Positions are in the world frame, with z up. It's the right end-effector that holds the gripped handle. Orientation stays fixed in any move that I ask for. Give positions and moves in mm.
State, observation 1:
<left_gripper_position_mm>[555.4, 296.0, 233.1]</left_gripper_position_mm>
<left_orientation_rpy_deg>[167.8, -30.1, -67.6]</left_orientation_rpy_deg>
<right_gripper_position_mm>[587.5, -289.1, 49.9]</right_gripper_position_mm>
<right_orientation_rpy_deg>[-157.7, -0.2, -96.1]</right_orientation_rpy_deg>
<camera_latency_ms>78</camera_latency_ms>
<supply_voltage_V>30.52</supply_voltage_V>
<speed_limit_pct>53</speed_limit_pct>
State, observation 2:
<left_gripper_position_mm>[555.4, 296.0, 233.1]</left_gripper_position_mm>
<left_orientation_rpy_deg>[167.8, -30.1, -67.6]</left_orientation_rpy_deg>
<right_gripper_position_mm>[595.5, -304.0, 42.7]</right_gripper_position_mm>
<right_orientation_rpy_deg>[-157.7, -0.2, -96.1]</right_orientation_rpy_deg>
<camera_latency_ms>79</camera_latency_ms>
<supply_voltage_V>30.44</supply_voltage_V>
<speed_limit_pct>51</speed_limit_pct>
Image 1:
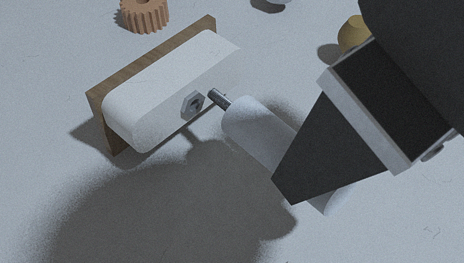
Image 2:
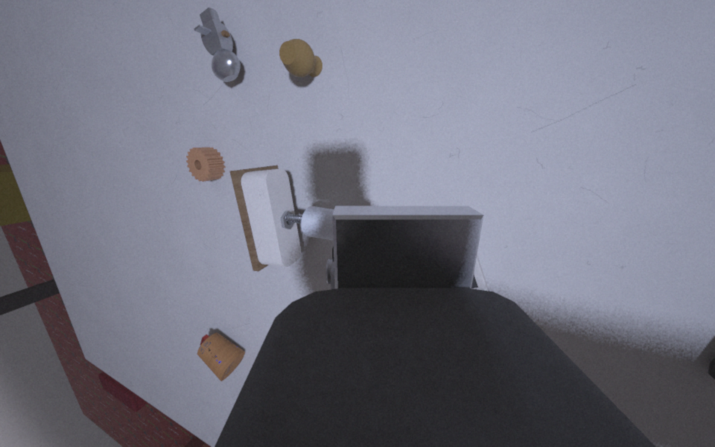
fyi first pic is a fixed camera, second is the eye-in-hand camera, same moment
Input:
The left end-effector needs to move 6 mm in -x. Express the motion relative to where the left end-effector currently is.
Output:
[-6.0, 0.0, 0.0]
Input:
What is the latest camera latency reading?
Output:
79 ms
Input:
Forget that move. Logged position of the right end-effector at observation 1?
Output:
[587.5, -289.1, 49.9]
